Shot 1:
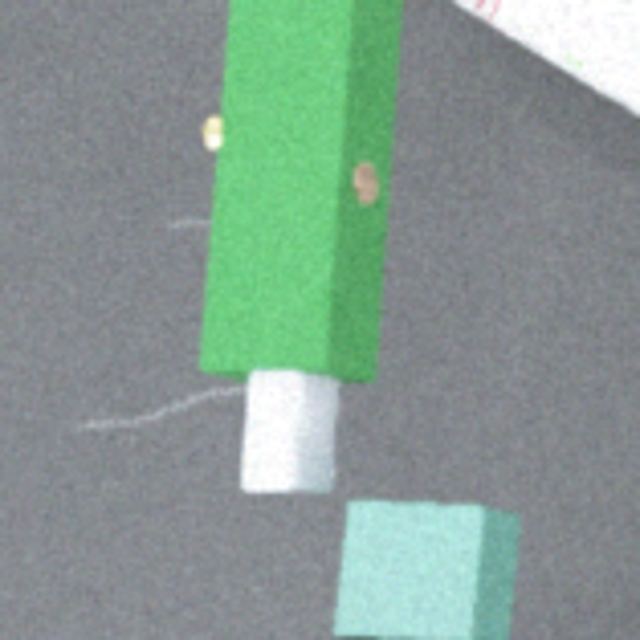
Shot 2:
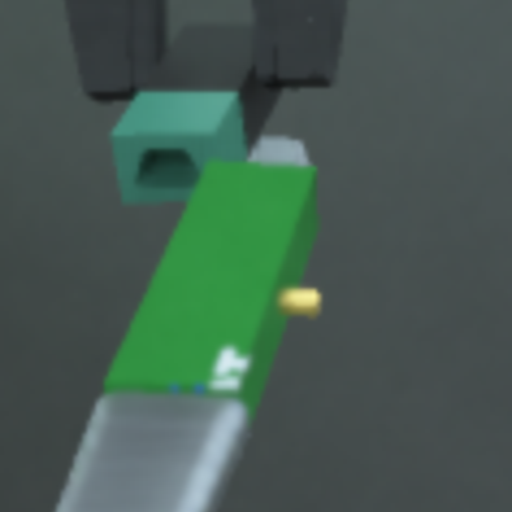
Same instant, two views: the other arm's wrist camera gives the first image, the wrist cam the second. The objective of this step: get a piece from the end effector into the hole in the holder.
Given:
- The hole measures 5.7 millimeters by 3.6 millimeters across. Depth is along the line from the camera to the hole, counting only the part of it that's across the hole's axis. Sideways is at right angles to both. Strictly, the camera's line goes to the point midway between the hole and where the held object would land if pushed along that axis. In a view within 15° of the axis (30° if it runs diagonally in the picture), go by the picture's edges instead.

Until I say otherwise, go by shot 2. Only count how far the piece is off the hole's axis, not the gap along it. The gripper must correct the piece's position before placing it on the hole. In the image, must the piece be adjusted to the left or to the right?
To the left

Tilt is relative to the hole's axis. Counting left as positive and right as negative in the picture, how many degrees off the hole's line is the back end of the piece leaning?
-2°

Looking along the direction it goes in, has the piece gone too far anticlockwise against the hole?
No

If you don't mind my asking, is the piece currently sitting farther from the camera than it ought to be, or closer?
closer
